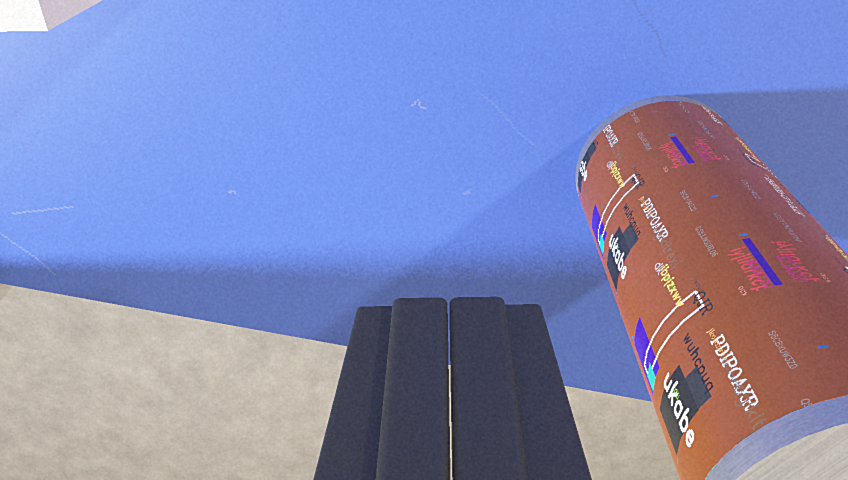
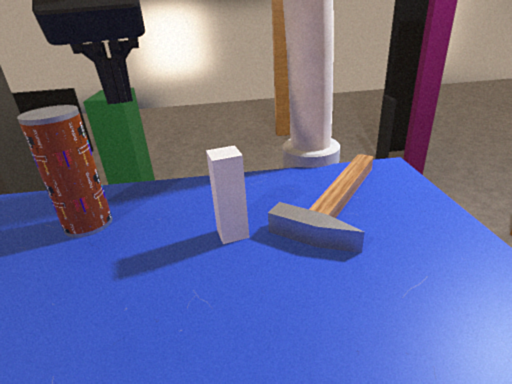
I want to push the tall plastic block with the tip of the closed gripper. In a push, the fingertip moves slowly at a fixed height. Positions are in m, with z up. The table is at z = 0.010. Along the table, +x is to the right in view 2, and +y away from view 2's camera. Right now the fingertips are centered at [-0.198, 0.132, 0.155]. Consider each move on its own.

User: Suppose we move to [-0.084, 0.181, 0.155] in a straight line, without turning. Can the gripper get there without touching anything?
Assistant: Yes.

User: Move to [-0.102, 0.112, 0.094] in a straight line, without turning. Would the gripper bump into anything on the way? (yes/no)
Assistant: yes

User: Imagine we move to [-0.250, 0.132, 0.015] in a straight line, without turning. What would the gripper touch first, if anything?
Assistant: The can

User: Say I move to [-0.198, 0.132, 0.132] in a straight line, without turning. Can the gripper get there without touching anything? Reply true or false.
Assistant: true
